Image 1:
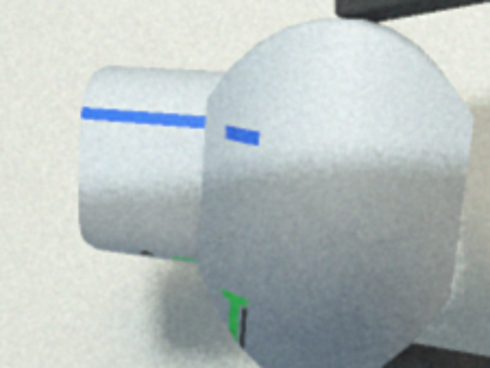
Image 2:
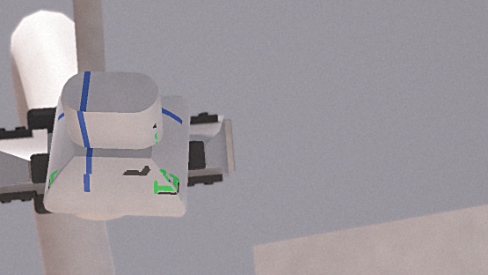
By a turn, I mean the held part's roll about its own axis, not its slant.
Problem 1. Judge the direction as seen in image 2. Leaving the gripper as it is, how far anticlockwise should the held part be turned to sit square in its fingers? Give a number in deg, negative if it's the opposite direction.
11
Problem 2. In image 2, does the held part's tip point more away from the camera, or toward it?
toward
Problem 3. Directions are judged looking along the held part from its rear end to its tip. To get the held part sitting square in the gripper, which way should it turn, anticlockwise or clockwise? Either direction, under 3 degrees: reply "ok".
clockwise
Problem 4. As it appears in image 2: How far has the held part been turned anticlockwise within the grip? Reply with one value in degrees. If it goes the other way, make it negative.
-11
